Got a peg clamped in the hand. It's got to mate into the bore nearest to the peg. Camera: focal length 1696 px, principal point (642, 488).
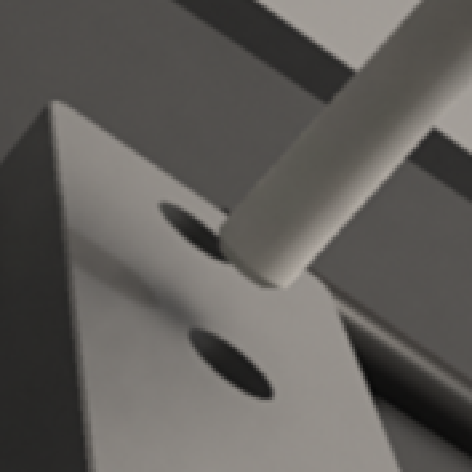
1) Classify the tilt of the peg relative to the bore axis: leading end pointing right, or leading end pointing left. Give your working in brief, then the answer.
Leading end at (244, 267)
20 mm back along its center line: (392, 102)
If it were straight, that would be at (386, 98)
The difference has a component of 6.9 px right
At about 11.76 px/mm, that's 6.9 / 11.76 = 0.6 mm
Its rear end leans asin(0.6 / 20) = 2° that way, so its leading end points left
So: left

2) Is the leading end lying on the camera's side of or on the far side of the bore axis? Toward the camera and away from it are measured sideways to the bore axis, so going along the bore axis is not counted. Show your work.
Leading end at (244, 267), bore at (231, 364)
Gap along the axis ≈ 7.2 mm
Pushed straight in, it lands at (195, 325)
Its miss has a component of 7.4 px away from the camera
Scale that way ≈ 3.36 px/mm
Offset = 7.4 / 3.36 = 2.2 mm
So: far side

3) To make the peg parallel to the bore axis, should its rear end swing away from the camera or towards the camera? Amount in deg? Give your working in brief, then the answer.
If it were straight, the peg would be seen about 75° from end-on
It's seen about 77° from end-on
Its rear end leans 77 - 75 = 2° away from the camera, so its leading end points towards the camera
So: towards, 2°
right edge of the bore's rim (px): (273, 397)
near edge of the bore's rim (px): (221, 377)
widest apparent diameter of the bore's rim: 107 px
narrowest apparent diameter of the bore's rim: 32 px
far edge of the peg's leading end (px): (249, 262)
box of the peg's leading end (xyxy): [220, 246, 268, 288]
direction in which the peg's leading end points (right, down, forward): [-0.69, 0.70, 0.17]
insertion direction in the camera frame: [-0.67, 0.71, 0.20]
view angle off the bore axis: 72°
